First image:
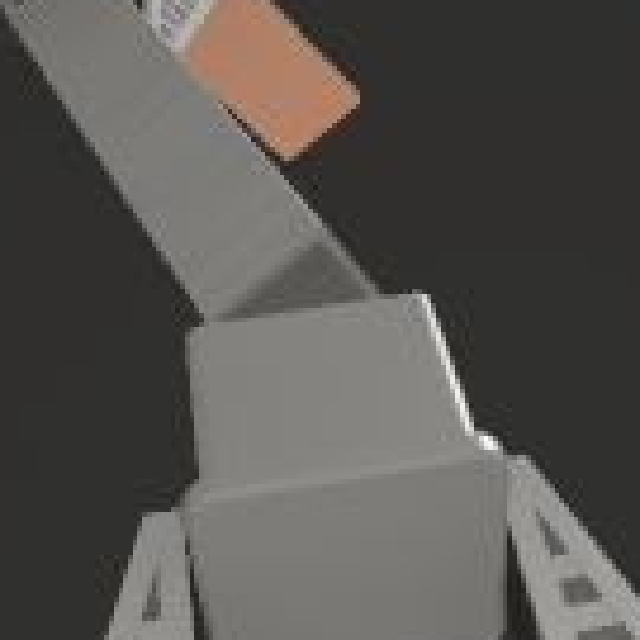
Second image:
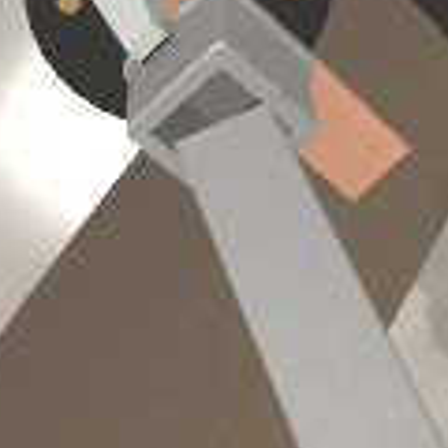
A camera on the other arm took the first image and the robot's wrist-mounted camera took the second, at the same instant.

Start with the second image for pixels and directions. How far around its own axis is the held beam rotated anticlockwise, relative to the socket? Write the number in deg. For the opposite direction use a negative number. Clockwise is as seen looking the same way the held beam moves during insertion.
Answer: -27

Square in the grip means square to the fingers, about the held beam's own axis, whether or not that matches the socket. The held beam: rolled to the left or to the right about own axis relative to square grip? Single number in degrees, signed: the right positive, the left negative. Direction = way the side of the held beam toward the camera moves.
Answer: -6

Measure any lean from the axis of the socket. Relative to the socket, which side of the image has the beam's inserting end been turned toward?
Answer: Left

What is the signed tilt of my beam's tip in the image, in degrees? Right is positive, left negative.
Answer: -15°

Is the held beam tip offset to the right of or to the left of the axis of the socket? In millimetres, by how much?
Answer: 2 mm right

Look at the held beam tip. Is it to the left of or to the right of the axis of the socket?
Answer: Right

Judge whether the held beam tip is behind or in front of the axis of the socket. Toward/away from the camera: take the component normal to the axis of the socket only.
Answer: In front

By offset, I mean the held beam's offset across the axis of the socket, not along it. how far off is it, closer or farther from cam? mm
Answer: closer, 2 mm

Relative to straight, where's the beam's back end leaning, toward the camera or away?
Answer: It's leaning away from the camera.

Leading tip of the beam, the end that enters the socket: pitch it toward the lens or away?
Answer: Away
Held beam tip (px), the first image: (301, 314)
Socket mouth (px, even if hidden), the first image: (317, 400)
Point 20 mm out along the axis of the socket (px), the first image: (291, 281)
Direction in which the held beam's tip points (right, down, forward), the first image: [0.36, 0.50, -0.79]
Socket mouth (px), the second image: (221, 131)
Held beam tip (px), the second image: (234, 156)
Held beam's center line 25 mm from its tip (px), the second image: (289, 275)
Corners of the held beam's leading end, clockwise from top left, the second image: (173, 142), (268, 102), (291, 170), (202, 208)
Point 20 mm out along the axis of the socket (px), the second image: (224, 202)
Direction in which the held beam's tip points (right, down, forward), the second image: [-0.33, -0.72, 0.60]
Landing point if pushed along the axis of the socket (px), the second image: (232, 121)
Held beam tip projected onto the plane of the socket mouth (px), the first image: (315, 380)

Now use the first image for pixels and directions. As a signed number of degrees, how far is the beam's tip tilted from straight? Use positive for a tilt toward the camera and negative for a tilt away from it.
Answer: -6°

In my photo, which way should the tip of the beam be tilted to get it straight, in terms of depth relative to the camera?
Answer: Toward the camera
